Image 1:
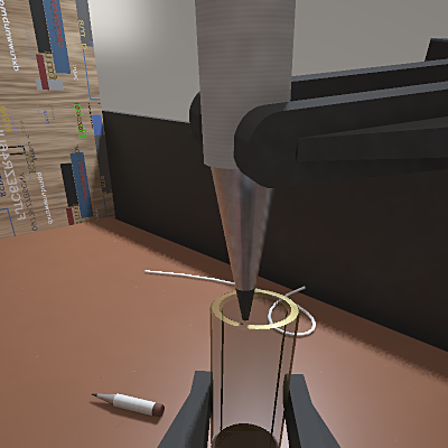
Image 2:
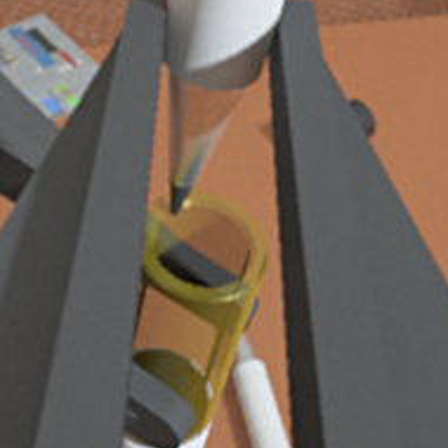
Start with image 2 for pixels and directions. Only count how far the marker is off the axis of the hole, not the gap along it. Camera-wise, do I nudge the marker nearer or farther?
nearer

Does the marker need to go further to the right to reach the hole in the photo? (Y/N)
Y

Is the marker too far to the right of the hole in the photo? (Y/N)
N

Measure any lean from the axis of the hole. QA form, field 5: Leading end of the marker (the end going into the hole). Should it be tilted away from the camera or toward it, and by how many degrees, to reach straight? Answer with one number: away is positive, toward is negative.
3°
